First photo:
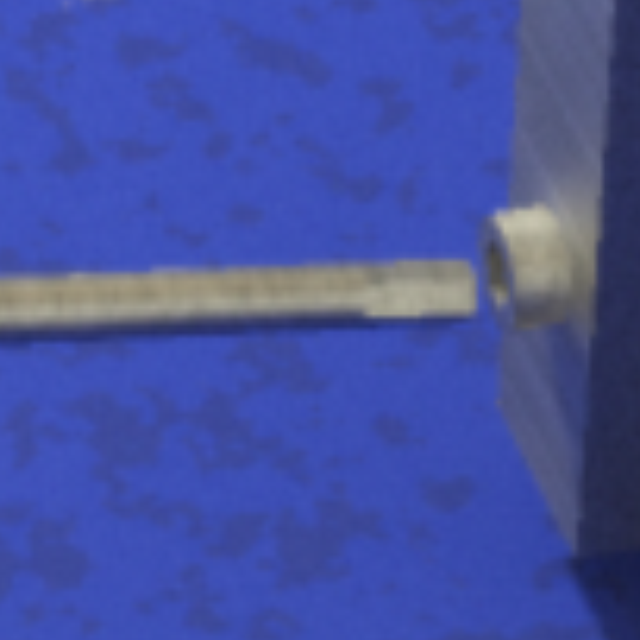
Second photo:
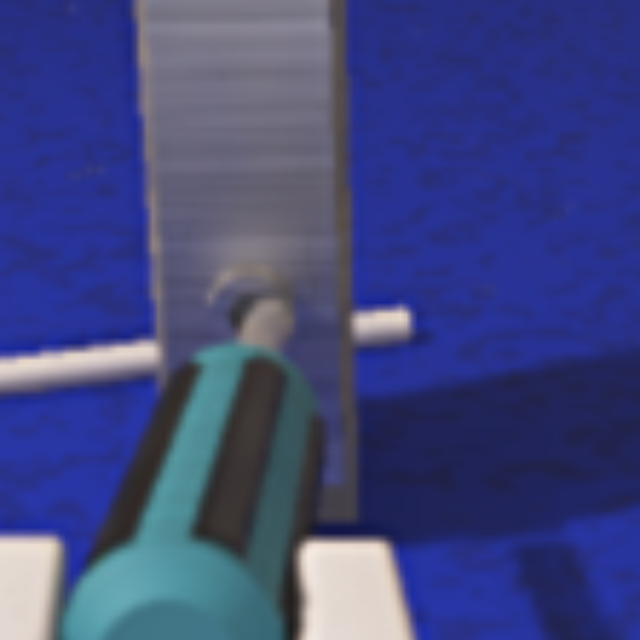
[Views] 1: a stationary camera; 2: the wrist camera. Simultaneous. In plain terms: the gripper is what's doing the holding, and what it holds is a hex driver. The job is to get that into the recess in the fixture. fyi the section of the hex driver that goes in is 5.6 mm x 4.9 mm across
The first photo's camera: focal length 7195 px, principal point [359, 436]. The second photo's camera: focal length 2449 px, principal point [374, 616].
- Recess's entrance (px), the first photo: [497, 273]
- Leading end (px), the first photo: [469, 291]
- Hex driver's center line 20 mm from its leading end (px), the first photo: [245, 300]
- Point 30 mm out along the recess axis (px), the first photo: [160, 331]
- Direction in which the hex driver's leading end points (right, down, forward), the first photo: [0.95, -0.05, 0.32]
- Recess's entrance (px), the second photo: [251, 315]
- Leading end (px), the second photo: [270, 318]
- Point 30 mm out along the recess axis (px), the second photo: [243, 401]
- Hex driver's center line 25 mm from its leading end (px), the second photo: [257, 360]
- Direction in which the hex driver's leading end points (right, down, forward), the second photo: [0.01, -0.30, 0.95]
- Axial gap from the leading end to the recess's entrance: 3.4 mm
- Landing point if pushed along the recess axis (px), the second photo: [270, 309]
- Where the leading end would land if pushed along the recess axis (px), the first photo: [506, 284]
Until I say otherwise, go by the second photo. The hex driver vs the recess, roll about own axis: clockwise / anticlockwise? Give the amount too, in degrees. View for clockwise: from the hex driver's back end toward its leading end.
Unclear from this view: somewhere between 20° clockwise and 11° anticlockwise. I'd look again from closer, or from another side.
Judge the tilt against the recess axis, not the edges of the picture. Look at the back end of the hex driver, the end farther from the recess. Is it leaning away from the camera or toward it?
Toward it
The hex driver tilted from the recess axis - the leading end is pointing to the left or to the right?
Right
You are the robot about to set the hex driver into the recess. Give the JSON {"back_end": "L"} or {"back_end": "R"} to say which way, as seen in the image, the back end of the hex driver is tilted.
{"back_end": "L"}
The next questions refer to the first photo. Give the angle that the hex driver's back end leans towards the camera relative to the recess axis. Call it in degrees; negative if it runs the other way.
4
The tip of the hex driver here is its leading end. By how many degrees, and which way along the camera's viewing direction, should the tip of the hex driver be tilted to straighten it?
4° toward the camera
